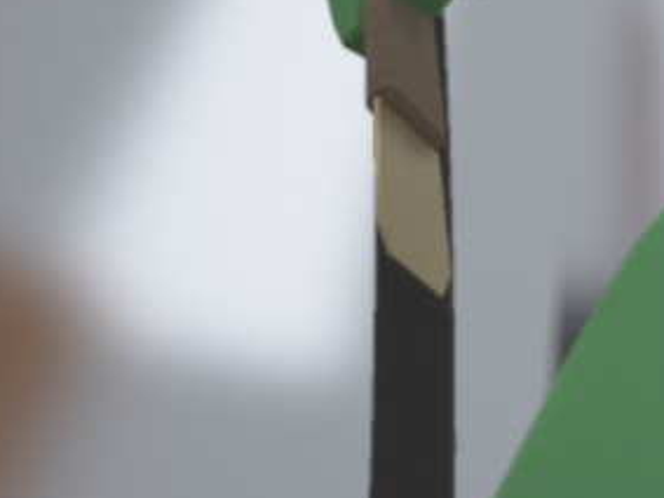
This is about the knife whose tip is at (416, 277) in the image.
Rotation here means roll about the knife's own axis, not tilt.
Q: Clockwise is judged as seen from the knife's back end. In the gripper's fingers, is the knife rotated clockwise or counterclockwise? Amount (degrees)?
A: 18 degrees counterclockwise
